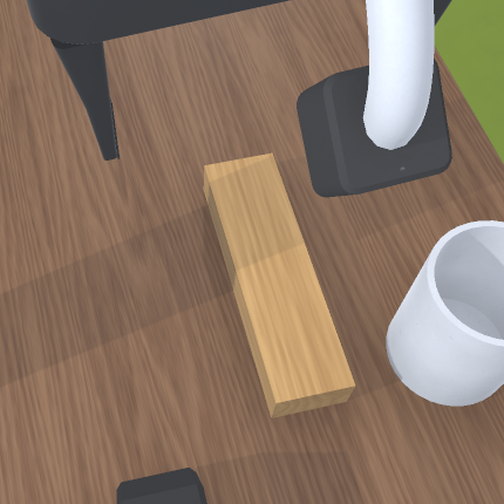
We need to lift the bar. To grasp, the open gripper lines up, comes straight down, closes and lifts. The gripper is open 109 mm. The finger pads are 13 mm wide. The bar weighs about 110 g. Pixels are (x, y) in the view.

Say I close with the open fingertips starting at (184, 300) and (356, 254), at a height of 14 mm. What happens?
It's held firmly, and lifts cleanly.
